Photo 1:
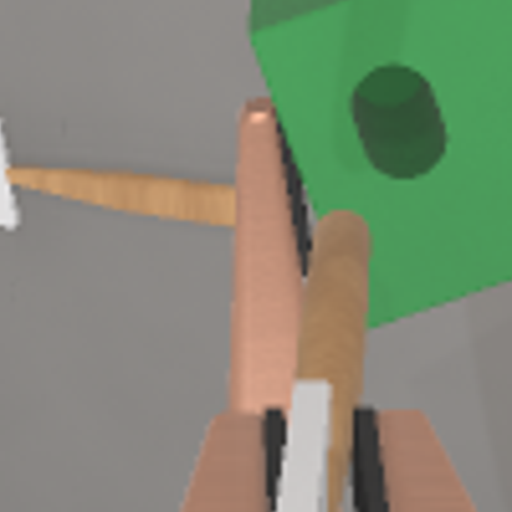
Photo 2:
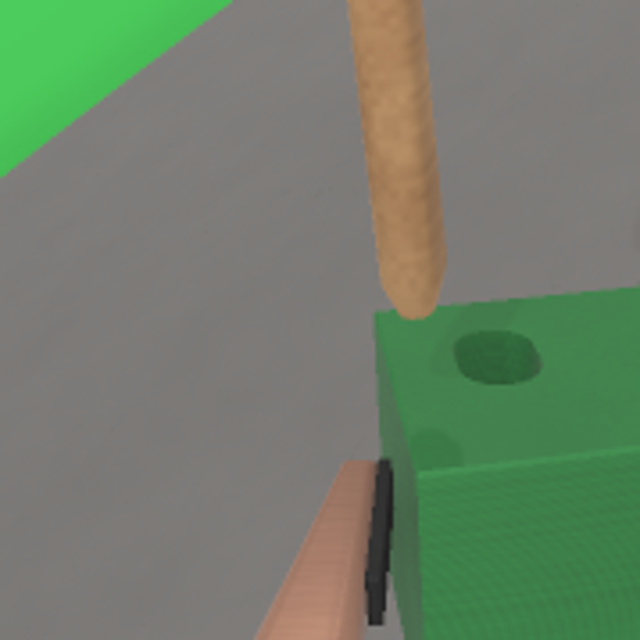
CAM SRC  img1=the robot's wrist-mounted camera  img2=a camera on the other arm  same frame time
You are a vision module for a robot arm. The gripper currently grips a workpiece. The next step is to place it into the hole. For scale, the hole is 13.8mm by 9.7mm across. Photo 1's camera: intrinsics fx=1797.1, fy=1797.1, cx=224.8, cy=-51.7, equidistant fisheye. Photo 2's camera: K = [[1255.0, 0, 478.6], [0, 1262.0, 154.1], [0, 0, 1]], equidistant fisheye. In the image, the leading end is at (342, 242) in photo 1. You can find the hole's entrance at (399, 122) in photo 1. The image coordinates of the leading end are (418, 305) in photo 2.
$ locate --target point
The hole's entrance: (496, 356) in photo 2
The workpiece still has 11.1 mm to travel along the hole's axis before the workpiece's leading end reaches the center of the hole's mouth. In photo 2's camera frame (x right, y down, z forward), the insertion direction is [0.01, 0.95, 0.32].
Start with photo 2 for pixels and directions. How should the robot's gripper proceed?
Tilt the workpiece's back end 4° to the right, pivoting on its leading end. Twist it 20° anticlockwise, as seen from its back end. Shift the workpiece 8.5 mm to the right and 9.3 mm away from the viewer. Then guide it straight in.
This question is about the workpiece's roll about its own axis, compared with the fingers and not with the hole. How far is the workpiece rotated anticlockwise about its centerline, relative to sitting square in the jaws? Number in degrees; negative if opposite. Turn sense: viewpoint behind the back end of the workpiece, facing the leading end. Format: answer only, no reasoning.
0
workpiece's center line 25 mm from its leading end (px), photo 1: (333, 329)
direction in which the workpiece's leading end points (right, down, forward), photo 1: [0.10, -0.18, 0.98]
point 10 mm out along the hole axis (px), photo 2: (496, 277)
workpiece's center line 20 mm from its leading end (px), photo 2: (398, 125)
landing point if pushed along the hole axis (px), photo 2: (421, 397)
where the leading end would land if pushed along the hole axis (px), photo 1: (339, 212)
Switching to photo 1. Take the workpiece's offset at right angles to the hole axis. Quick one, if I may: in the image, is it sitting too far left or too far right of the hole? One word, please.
left
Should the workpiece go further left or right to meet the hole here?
right
